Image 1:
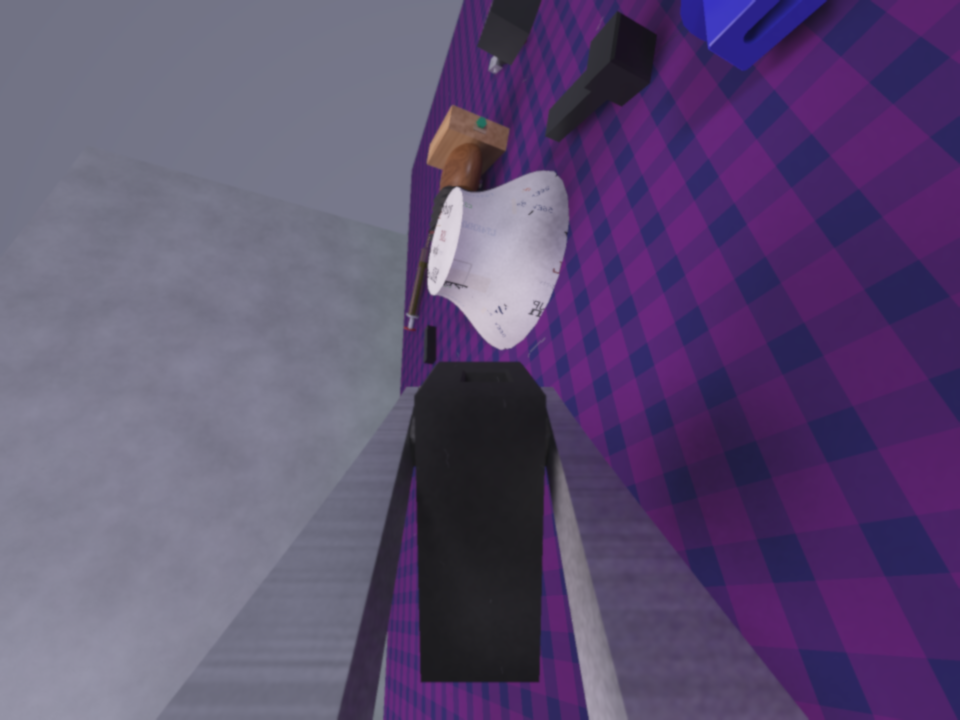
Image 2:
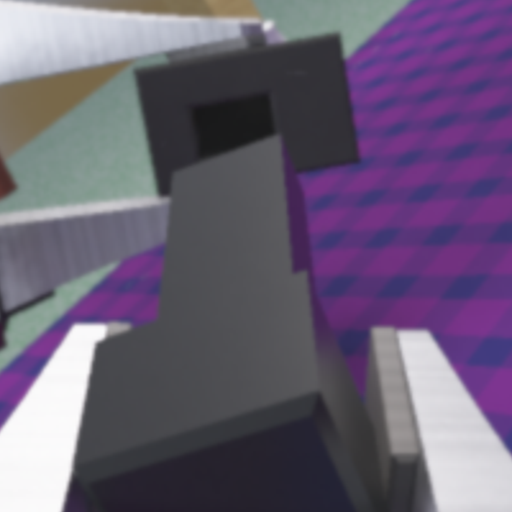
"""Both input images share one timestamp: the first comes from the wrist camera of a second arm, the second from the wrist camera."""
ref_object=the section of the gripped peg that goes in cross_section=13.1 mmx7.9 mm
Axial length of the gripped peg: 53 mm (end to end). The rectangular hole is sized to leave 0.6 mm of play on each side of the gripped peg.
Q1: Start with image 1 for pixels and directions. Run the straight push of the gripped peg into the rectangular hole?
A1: No. Tilt the gripped peg's back end 21° left and 3° away from the camera, pivoting on its tip. Twist it 12° clockwise, as seen from its back end. Move the gripped peg 2.8 mm left. Then slide it straight in.

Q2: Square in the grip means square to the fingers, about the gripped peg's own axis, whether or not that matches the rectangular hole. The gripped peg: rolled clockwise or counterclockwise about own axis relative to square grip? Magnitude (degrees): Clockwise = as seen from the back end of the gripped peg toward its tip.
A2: Counterclockwise, 22°
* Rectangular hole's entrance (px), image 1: (486,374)
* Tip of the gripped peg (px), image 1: (501,40)
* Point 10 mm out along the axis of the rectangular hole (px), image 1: (486,328)
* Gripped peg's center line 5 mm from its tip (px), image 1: (511,12)
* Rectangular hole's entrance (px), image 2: (234,126)
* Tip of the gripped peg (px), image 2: (238,182)
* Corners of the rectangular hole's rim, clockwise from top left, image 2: (190,108), (269,93), (278,145), (199,159)
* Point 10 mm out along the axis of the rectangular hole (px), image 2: (234,130)
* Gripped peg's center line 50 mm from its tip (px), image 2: (241,498)
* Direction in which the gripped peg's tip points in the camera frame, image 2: [-0.01, -0.53, 0.85]
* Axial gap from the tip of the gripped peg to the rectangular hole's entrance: 65.4 mm
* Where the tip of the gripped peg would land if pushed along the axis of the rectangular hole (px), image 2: (238,142)
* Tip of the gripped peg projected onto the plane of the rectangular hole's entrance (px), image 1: (499,374)
